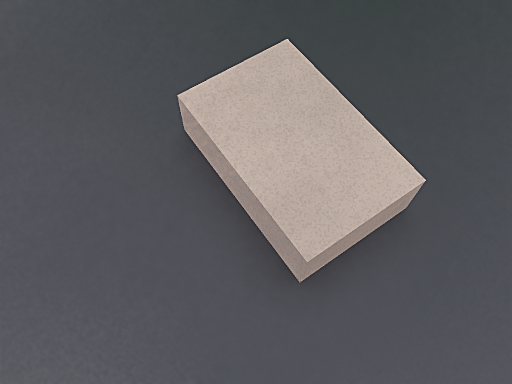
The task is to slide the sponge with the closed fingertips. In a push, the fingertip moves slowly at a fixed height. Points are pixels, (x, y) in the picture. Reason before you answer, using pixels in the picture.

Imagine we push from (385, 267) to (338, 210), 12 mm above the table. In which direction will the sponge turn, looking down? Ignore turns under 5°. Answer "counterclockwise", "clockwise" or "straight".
Center of mass: (293, 152)
The line of the push goes through the center of mass.
That leaves almost no lever to turn it.
Answer: straight
